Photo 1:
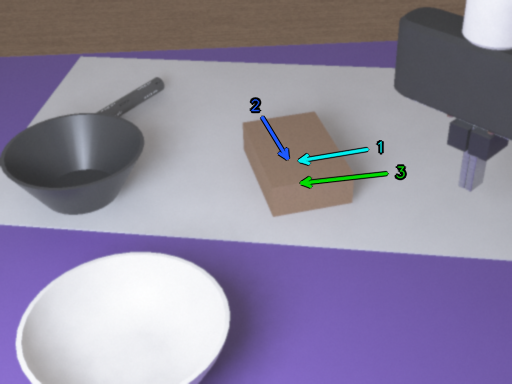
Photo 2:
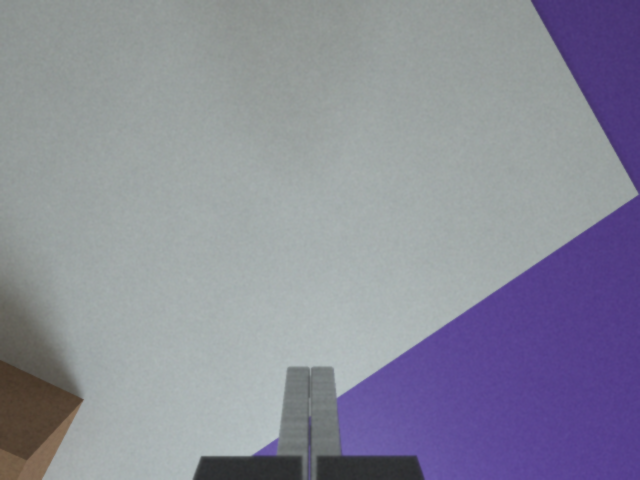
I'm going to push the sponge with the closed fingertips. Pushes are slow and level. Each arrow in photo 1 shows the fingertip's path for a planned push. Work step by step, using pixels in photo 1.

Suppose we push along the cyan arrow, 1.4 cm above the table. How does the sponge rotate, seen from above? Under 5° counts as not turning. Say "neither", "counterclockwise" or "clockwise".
Center of mass: (295, 161)
Path: (367, 149) to (300, 160)
Looking along the push, its line passes 0.1 cm right of the center of mass.
That leaves almost no lever to turn it.
Answer: neither
